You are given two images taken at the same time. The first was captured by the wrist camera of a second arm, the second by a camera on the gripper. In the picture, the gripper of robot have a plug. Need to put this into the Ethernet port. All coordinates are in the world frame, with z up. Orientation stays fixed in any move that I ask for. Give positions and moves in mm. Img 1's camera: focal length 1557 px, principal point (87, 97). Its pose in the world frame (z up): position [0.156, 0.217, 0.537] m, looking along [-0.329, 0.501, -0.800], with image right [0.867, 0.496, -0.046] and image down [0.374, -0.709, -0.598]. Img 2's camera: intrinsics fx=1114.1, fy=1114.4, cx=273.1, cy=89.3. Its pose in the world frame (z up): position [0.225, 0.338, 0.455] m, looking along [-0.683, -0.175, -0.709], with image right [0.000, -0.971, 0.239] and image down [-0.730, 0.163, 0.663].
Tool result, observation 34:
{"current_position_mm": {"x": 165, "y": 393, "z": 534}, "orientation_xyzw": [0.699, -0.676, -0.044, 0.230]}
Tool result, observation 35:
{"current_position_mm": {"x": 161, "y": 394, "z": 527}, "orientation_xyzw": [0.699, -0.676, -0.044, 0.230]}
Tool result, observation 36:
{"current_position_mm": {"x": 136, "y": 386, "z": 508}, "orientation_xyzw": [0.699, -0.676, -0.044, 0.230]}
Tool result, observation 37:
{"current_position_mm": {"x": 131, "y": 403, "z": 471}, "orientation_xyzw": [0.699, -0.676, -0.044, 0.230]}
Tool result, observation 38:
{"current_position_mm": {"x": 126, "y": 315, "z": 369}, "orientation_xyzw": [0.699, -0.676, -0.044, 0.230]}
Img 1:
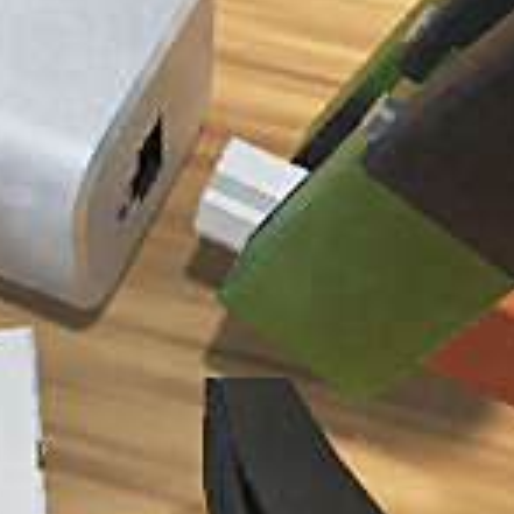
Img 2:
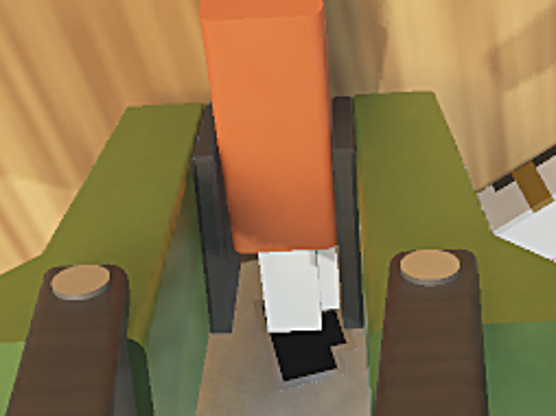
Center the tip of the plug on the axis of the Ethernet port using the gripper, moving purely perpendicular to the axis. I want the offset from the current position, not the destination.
{"x": 0, "y": 0, "z": 0}
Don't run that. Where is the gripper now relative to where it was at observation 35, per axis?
{"x": -35, "y": -79, "z": -158}
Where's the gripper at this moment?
{"x": 126, "y": 315, "z": 369}
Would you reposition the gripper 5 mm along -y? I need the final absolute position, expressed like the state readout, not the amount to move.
{"x": 126, "y": 310, "z": 369}
